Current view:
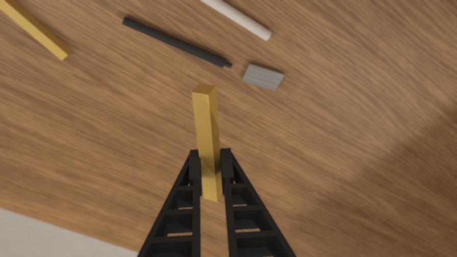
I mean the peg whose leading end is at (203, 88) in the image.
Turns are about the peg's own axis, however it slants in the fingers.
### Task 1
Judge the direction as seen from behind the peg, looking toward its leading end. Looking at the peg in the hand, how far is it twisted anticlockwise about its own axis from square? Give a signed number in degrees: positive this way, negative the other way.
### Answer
25
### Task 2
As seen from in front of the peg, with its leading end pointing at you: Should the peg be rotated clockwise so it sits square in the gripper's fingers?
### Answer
No
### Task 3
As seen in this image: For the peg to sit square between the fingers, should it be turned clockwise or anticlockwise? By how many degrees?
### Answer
Anticlockwise, 25°
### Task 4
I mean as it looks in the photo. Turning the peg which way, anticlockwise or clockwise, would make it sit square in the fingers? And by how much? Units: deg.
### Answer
Anticlockwise, 25°
